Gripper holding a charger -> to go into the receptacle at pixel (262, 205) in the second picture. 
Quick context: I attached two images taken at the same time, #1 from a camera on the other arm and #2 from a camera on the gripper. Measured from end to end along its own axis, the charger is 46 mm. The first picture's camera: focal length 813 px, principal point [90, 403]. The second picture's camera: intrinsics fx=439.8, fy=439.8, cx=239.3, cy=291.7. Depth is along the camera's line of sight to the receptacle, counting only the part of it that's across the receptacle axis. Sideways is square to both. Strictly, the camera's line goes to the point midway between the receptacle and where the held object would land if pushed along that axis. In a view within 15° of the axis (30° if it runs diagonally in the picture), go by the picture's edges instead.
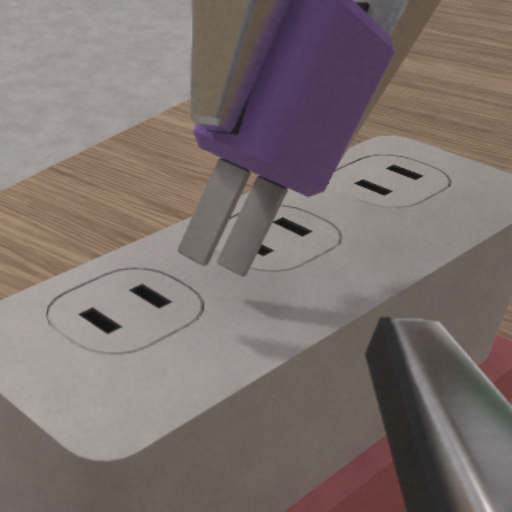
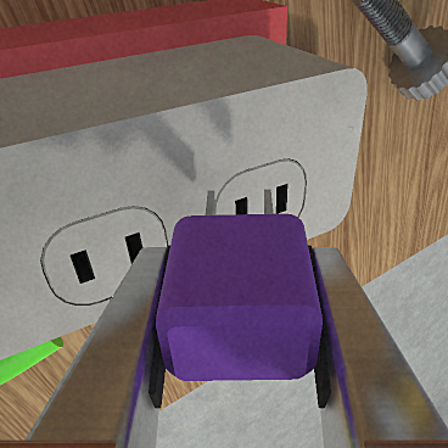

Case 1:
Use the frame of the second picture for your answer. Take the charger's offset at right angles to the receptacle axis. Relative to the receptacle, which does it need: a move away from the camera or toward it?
away
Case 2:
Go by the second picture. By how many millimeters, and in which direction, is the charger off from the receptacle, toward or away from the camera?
15.0 mm toward the camera
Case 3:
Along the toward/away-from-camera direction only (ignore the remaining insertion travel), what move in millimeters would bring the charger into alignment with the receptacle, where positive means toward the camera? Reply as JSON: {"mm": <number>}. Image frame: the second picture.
{"mm": -15.0}
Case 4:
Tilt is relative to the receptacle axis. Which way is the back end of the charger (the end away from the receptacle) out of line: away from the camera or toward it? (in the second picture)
Toward it
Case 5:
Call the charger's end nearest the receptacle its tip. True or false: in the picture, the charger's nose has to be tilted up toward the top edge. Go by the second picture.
False
